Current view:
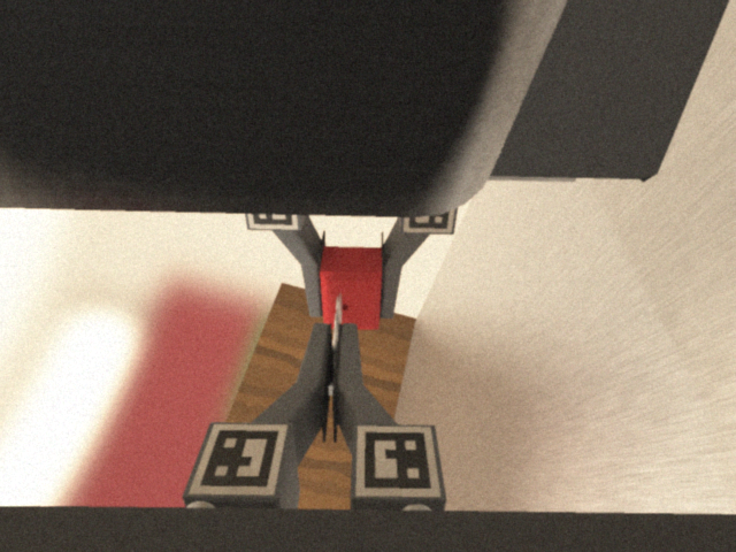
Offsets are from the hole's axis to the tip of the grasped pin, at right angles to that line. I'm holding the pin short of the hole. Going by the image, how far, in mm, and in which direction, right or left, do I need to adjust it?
2.1 mm, right

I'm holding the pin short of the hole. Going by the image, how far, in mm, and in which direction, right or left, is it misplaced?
2.1 mm, left

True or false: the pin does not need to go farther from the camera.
False
